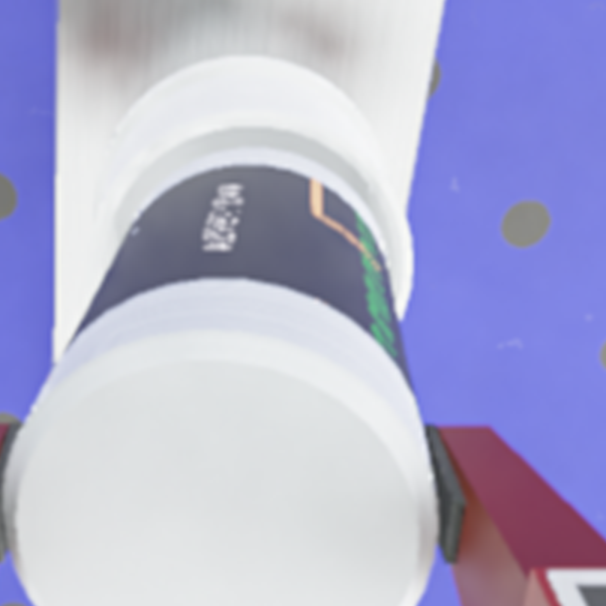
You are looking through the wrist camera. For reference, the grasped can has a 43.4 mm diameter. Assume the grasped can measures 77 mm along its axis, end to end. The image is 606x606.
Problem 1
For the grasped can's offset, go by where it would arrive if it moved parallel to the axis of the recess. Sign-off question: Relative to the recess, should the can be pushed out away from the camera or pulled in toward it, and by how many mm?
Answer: Out away from the camera, 4 mm
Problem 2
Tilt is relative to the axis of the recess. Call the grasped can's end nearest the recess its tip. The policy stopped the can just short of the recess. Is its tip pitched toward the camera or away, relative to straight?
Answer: Its tip is pitched away from the camera.
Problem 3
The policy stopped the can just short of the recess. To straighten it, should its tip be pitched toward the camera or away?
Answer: Its tip should be pitched toward the camera.
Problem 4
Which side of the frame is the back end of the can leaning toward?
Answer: Left
